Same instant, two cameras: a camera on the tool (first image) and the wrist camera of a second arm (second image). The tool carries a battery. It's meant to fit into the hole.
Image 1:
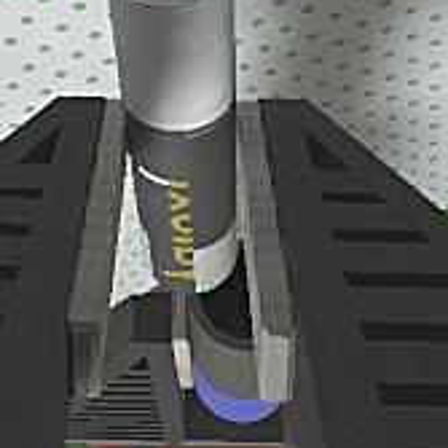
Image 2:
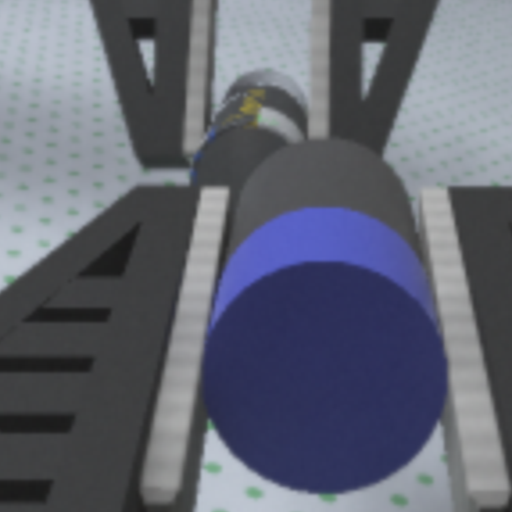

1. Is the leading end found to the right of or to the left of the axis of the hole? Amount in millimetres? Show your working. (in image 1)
Leading end at (190,251), hole at (245,292)
Gap along the axis ≈ 11.4 mm
Pushed straight in, it lands at (192,293)
Its miss has a component of 53.6 px left
Scale that way ≈ 8.32 px/mm
Offset = 53.6 / 8.32 = 6.4 mm
=> left, 6.4 mm
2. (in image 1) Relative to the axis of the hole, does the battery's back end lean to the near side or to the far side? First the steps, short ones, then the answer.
Leading end at (190,251)
30 mm back along its center line: (177,73)
If it were straight, that would be at (183,99)
The difference has a component of 26.8 px to the far side
At about 9.33 px/mm, that's 26.8 / 9.33 = 2.9 mm
Its back end leans asin(2.9 / 30) = 6° that way, so its leading end points to the near side
=> far side
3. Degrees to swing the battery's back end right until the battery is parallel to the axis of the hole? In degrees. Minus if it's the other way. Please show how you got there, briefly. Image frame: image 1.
Leading end at (190,251)
30 mm back along its center line: (177,73)
If it were straight, that would be at (183,99)
The difference has a component of 7.8 px left
At about 11.26 px/mm, that's 7.8 / 11.26 = 0.7 mm
Its back end leans asin(0.7 / 30) = 1° that way, so its leading end points right
=> 1
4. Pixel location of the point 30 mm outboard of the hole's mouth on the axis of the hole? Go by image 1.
(253,165)
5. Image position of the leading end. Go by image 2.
(250,180)
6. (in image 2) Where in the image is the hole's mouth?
(324,224)
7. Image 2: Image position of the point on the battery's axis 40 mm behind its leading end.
(263,116)
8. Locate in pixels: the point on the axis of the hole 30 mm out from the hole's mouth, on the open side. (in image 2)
(324,129)
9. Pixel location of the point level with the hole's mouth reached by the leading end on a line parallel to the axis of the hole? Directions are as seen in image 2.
(241,222)
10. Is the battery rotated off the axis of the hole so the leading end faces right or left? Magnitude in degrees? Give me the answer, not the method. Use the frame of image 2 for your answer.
right, 1°
